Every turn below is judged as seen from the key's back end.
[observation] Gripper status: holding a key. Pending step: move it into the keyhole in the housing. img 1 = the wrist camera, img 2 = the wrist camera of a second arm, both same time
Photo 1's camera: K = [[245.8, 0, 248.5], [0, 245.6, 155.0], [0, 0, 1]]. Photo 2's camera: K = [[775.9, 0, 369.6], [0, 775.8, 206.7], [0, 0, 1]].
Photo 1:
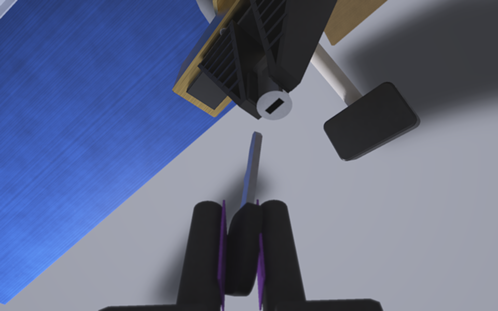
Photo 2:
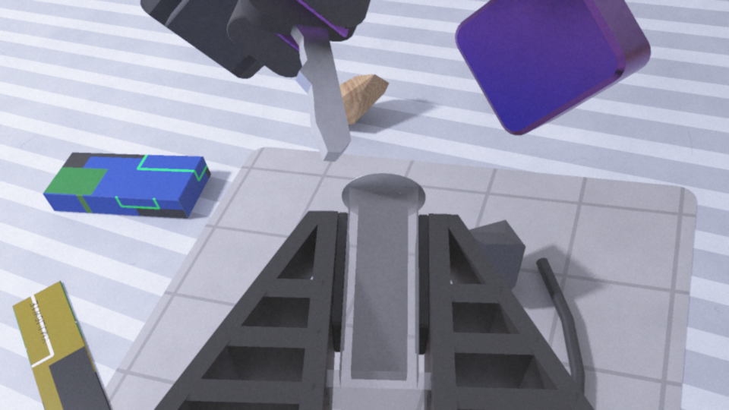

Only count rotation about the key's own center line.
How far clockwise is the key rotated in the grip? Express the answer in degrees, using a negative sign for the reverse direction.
+17
